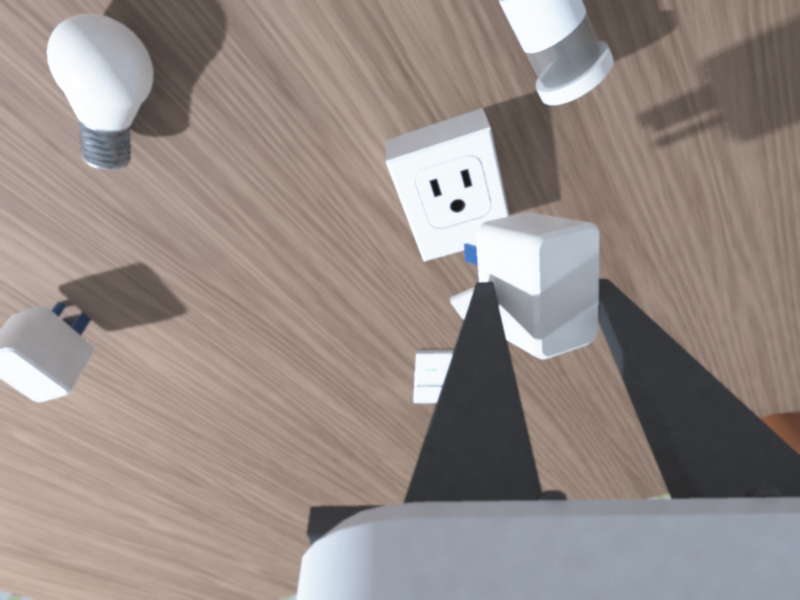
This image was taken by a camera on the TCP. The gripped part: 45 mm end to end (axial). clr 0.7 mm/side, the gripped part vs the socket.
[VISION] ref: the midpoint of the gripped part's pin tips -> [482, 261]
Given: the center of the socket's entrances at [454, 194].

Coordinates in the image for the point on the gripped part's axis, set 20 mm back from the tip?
[515, 273]

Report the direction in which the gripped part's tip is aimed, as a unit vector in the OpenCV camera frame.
[-0.39, -0.27, 0.88]

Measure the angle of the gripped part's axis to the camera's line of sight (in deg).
34.6

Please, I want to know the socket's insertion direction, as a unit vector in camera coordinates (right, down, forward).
[-0.02, -0.67, 0.74]

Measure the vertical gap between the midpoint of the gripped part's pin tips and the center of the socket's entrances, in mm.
37.6

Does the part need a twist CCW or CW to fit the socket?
It needs a 16.3° twist CCW.

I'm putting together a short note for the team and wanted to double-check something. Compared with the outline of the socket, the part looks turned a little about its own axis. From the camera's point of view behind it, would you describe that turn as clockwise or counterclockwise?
Clockwise

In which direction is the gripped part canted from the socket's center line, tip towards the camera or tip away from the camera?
away

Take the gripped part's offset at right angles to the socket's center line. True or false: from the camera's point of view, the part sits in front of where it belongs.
False

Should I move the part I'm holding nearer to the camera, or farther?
I should move it nearer.

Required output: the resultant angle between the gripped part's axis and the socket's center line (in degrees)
32.9
